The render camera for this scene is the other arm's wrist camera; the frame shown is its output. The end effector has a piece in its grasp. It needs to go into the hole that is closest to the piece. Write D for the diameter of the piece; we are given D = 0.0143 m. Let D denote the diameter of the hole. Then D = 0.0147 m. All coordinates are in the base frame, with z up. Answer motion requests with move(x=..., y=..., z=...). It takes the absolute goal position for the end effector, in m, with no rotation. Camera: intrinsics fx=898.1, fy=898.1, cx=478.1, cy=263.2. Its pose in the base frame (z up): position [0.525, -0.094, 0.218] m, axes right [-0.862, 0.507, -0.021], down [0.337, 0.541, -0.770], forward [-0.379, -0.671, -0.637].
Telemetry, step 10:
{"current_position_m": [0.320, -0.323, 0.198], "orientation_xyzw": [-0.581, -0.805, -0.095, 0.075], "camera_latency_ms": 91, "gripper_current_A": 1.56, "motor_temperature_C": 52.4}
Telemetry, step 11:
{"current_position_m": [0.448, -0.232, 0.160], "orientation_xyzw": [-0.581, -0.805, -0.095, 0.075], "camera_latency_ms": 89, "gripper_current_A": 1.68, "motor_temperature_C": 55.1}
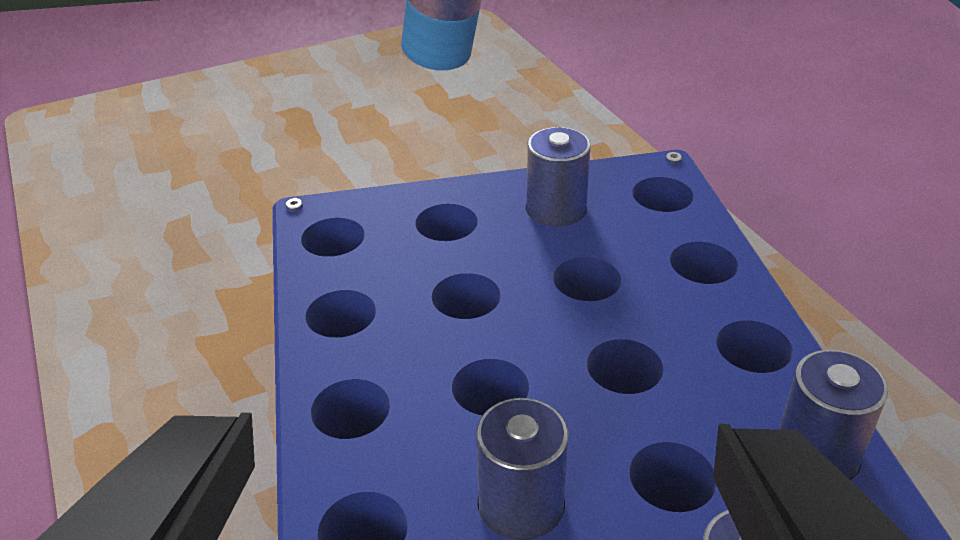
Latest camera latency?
89 ms
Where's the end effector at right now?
[0.448, -0.232, 0.160]
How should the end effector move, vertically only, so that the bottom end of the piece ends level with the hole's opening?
move(x=0.448, y=-0.232, z=0.115)
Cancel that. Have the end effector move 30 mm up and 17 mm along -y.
move(x=0.448, y=-0.249, z=0.190)
